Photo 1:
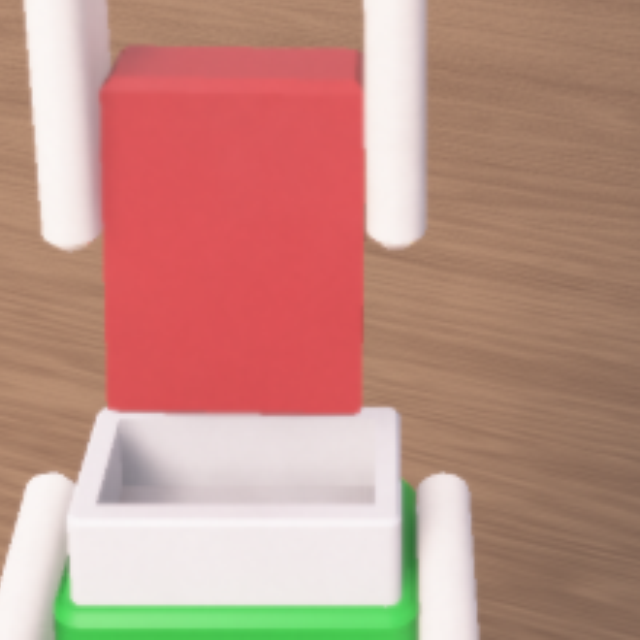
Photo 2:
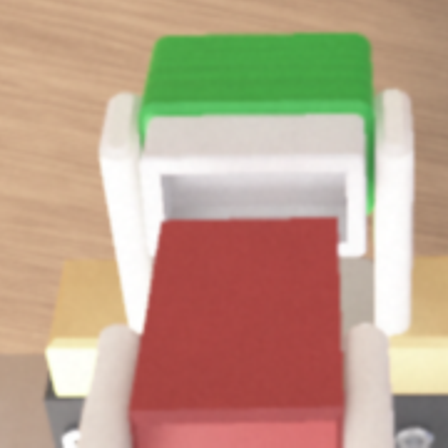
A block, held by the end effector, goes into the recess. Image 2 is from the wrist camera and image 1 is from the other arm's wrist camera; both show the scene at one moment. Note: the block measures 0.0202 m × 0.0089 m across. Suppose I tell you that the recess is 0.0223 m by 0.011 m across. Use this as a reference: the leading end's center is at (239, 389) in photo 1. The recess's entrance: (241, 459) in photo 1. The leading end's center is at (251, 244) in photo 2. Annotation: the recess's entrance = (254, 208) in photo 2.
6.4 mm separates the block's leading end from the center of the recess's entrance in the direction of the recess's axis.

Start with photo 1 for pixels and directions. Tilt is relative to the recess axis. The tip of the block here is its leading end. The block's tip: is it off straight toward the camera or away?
Toward, by 2.8°.

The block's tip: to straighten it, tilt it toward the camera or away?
Away, by 2.8°.

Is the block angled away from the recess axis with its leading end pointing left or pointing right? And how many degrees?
1.2° left

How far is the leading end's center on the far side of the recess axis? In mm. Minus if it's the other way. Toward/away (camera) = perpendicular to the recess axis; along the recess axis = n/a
0
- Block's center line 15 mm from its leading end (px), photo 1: (238, 221)
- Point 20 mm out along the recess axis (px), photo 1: (235, 243)
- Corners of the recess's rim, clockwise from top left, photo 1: (119, 418), (375, 419), (374, 504), (95, 504)
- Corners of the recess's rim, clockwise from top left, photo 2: (158, 173), (347, 171), (348, 244), (165, 245)
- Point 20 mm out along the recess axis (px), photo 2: (244, 342)
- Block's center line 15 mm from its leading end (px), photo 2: (244, 344)
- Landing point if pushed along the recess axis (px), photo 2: (254, 206)
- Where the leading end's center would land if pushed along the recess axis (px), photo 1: (241, 456)
